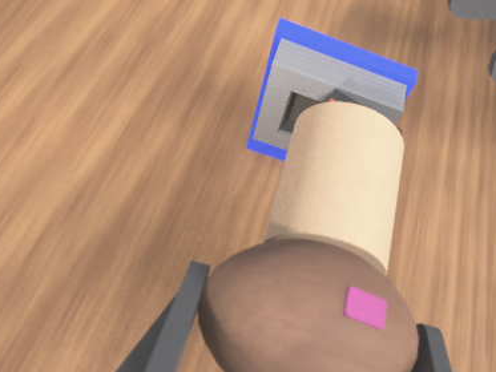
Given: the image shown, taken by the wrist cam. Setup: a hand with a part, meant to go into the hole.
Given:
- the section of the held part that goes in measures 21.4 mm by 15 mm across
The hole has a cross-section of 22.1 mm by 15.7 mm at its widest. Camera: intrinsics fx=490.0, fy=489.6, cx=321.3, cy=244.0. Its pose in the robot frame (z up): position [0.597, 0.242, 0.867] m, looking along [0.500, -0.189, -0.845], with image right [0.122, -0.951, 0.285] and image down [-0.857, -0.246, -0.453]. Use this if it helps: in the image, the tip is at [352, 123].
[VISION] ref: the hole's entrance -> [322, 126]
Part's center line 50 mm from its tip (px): [316, 301]
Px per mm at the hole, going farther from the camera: 2.5
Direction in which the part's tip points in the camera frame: [0.18, -0.87, 0.45]
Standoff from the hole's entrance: 8.0 mm
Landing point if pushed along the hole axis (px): [356, 102]
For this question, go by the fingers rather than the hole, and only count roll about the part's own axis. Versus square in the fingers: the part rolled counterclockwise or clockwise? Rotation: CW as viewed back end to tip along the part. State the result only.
Clockwise
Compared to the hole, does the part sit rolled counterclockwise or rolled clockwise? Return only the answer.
Clockwise
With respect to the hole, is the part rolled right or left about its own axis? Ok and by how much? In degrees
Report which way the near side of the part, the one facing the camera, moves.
Right, 16 deg
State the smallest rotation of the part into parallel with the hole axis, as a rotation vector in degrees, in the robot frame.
[0, 4, -1]
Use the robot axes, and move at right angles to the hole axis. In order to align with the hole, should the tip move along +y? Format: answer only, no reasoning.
Yes
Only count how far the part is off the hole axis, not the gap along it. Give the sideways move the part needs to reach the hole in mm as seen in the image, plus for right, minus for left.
-7.7 mm
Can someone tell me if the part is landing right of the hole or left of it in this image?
It's landing right of it.
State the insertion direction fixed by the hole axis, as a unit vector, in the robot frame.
[1.00, -0.06, 0.00]
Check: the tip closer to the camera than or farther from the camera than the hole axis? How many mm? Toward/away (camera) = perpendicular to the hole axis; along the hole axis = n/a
Closer, 11.8 mm
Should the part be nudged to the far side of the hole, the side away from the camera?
Yes
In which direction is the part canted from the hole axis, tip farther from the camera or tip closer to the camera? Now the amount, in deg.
Closer, 4 deg
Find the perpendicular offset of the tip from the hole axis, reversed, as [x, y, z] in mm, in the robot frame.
[0.3, 5.8, -12.8]
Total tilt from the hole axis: 4 deg
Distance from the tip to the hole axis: 14.1 mm
